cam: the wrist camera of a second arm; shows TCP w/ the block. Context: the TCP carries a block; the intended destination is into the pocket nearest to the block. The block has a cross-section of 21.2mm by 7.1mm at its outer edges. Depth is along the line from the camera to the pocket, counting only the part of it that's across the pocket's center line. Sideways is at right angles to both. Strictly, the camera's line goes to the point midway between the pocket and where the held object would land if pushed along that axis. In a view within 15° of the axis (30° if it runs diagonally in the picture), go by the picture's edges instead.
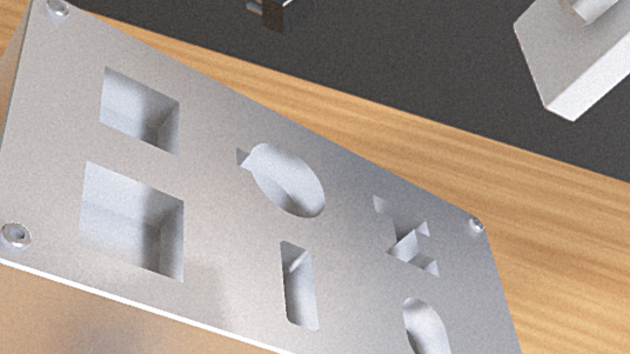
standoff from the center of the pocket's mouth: 66.0 mm
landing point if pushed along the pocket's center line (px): (309, 277)
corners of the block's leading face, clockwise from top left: (513, 27), (537, 40), (569, 120), (544, 108)
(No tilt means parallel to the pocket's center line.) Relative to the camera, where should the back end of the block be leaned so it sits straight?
Away from the camera
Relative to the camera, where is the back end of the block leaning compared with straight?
Toward the camera
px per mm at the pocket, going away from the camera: 2.8
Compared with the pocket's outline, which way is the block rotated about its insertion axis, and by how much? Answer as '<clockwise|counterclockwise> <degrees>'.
counterclockwise 3
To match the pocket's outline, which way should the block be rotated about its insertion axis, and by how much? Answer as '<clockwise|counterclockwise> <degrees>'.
clockwise 3
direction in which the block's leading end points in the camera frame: [-0.52, 0.50, 0.69]
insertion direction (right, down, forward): [-0.59, 0.51, 0.62]
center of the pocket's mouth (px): (299, 284)
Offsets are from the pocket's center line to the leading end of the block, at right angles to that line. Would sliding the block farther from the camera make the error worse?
Yes
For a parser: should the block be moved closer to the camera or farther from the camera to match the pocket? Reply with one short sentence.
It should be moved closer to the camera.
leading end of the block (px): (540, 72)
